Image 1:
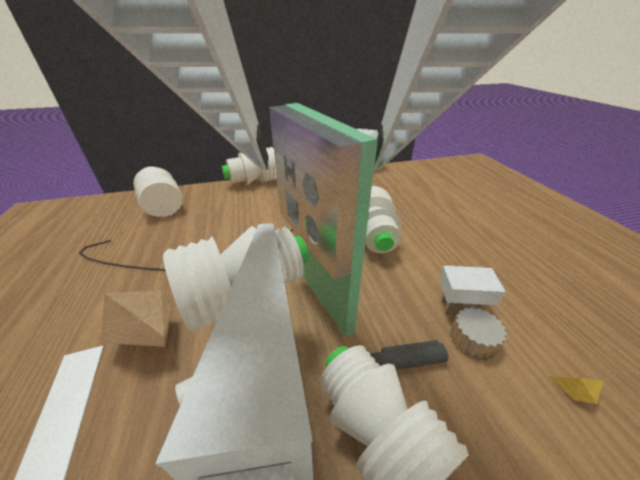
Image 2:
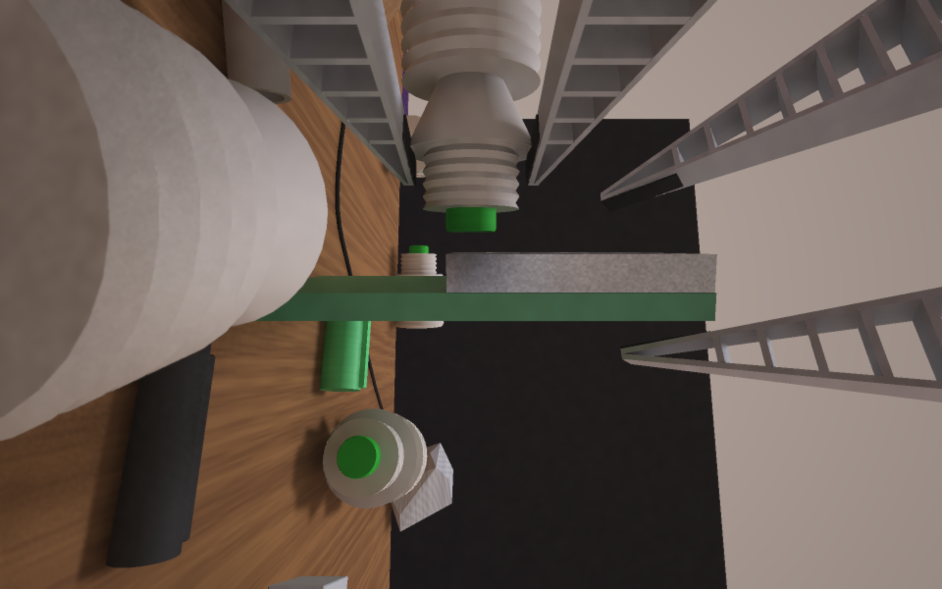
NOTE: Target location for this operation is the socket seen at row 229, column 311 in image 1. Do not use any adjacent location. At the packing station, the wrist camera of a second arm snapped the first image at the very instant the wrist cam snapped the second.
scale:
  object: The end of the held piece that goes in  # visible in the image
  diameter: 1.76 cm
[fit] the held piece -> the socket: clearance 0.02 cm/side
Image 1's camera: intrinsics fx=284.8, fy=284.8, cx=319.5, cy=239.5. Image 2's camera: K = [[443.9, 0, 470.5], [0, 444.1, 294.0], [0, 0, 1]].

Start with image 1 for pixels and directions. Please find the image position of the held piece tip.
(302, 249)

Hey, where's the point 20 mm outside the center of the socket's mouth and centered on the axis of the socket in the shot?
(281, 238)

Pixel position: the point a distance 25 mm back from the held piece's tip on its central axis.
(265, 261)

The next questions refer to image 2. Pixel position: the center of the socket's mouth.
(502, 253)

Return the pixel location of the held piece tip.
(470, 231)

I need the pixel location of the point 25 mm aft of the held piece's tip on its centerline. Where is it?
(470, 158)

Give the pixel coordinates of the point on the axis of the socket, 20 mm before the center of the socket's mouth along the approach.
(503, 196)

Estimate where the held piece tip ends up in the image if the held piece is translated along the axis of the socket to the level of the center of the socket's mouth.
(470, 253)

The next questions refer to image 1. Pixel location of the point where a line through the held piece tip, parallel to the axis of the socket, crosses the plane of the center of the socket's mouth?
(313, 245)

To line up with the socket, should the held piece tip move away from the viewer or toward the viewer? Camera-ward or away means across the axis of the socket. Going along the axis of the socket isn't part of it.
toward

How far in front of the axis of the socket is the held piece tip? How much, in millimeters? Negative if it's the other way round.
-5.7

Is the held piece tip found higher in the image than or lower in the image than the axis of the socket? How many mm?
10.1 mm lower

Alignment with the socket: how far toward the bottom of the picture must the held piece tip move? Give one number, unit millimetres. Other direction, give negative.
-10.1

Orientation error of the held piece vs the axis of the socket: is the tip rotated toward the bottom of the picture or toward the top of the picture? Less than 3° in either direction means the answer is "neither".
neither

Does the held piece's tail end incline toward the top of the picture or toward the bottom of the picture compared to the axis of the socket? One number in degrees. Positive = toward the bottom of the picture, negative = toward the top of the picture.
0

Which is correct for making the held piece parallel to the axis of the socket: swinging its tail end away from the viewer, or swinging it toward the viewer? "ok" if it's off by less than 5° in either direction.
ok
